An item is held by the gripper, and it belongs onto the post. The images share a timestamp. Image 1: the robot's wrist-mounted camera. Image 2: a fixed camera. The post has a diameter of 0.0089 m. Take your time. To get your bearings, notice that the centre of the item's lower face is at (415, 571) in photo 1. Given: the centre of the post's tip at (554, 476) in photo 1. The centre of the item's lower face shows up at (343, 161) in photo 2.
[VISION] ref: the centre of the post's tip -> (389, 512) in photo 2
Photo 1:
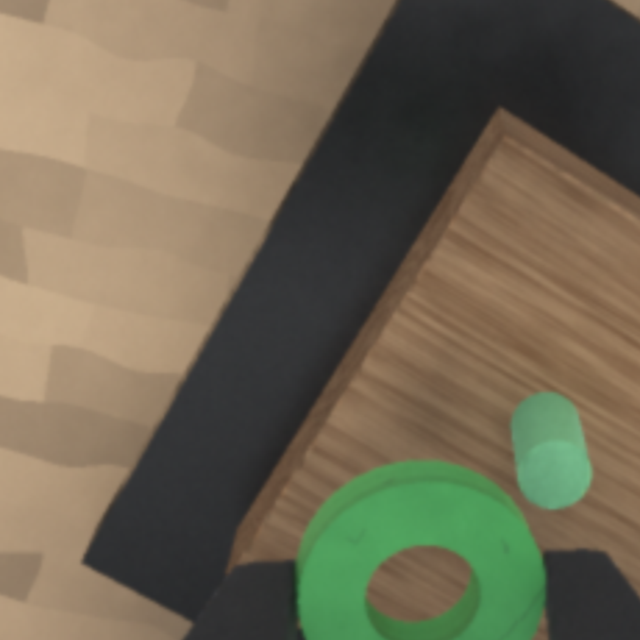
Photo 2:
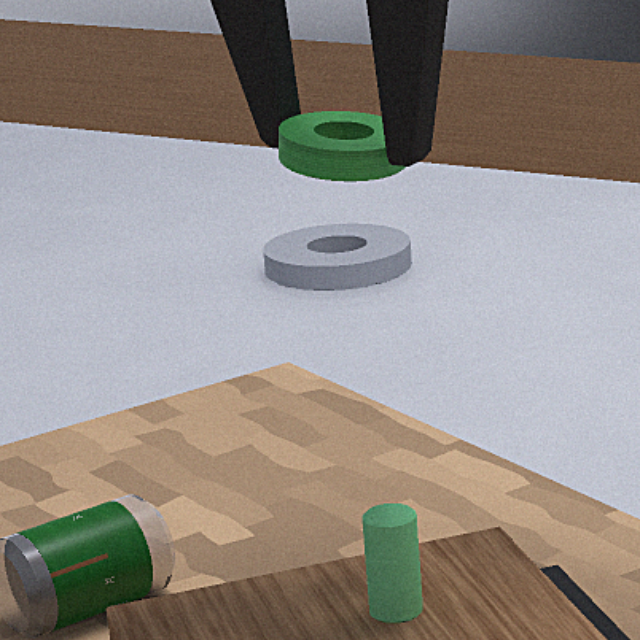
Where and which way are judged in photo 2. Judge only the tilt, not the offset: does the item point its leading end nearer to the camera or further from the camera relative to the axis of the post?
further
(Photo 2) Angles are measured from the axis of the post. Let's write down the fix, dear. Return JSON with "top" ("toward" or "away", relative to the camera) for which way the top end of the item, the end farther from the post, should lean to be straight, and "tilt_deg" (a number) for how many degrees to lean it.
{"top": "away", "tilt_deg": 4}
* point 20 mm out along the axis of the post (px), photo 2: (380, 398)
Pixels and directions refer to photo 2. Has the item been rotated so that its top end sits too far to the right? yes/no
yes
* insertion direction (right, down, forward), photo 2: [0.03, 0.93, 0.36]
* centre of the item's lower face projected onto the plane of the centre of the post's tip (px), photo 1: (418, 369)
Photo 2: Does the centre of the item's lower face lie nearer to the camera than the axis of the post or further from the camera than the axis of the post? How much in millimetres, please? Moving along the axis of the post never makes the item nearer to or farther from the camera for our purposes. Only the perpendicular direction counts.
further, 21.1 mm
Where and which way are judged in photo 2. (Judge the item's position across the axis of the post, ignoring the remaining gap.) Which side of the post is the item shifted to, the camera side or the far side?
The far side, 21.1 mm.
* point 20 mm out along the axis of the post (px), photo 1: (568, 547)
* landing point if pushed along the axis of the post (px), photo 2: (366, 464)
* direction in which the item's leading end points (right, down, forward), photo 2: [-0.07, 0.90, 0.42]
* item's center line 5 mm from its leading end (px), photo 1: (422, 597)
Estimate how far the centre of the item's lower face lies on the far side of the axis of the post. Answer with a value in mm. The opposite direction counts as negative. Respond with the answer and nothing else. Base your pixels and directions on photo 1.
-15.3
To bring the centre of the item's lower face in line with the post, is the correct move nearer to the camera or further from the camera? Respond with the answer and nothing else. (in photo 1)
further
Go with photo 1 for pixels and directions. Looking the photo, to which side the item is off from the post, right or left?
Left
